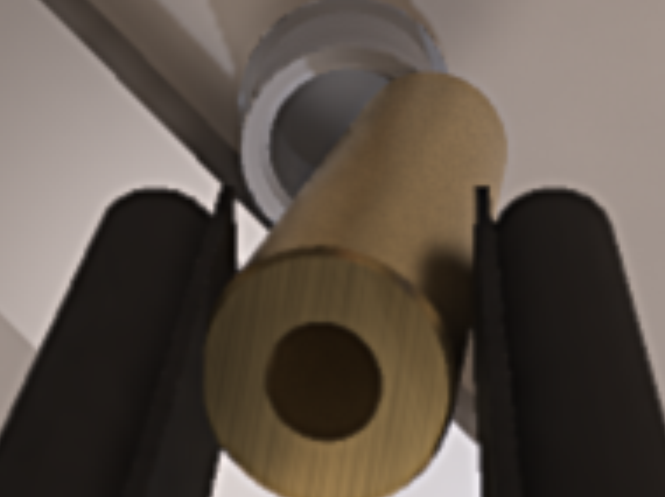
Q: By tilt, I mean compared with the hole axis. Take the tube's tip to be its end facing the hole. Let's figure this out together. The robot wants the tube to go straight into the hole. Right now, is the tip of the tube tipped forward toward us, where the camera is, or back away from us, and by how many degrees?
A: Back away from us, 4.5 degrees.
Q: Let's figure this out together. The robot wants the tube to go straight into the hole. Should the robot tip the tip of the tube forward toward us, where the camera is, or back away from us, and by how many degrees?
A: Forward toward us, 4.5 degrees.
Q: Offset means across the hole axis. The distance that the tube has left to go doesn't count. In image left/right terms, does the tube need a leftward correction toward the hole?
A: Yes
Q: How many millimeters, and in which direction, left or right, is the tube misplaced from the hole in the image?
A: 10.6 mm, right
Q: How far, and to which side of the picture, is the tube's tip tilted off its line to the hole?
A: 10.9° to the right
